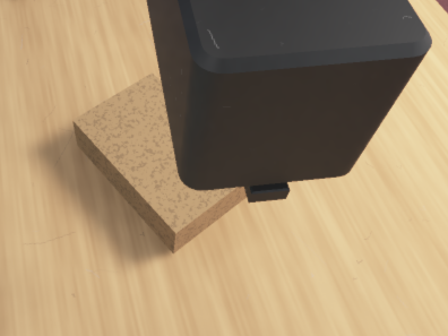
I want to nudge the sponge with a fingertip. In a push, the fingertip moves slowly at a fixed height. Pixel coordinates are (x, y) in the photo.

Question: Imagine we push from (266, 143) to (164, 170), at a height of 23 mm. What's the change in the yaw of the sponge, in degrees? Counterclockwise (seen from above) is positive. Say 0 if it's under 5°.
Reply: -36
